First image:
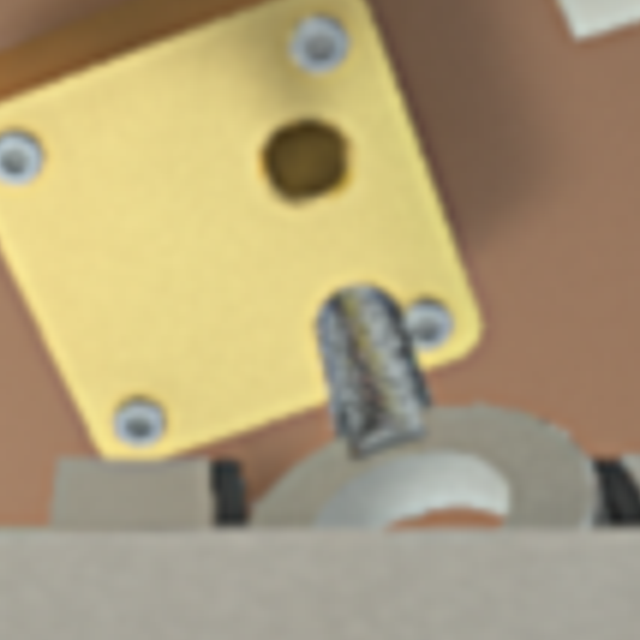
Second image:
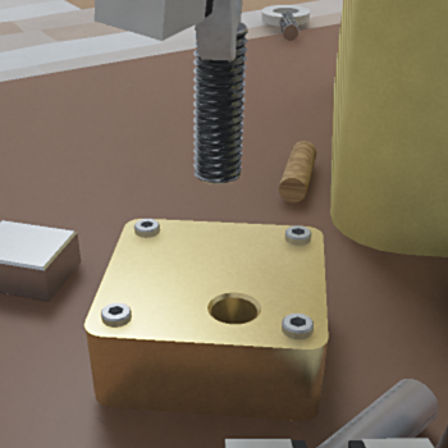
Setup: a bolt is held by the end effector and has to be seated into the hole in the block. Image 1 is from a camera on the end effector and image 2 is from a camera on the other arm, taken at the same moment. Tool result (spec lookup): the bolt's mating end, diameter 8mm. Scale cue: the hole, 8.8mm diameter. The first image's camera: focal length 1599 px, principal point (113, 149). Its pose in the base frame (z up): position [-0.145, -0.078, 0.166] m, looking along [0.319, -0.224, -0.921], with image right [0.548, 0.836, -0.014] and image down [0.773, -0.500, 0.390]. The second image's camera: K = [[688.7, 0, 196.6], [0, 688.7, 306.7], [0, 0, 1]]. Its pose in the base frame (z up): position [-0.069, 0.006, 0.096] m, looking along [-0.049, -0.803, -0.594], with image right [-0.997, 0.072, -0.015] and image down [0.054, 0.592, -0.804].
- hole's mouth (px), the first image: (307, 163)
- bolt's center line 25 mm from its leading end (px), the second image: (221, 14)
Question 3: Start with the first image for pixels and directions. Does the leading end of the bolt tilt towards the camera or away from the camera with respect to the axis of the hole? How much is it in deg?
away, 1°
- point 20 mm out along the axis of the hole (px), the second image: (236, 214)
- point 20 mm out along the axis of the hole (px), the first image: (329, 252)
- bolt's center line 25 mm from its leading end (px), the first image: (403, 488)
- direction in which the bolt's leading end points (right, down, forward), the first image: [0.01, -0.37, 0.93]
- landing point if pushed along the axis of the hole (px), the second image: (217, 309)
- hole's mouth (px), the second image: (234, 308)
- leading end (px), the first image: (358, 321)
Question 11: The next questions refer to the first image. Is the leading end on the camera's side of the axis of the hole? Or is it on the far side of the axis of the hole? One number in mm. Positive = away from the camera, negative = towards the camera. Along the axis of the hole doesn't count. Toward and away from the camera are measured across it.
3
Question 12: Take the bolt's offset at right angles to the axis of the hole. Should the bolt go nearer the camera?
Yes
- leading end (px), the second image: (217, 174)
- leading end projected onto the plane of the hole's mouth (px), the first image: (323, 188)
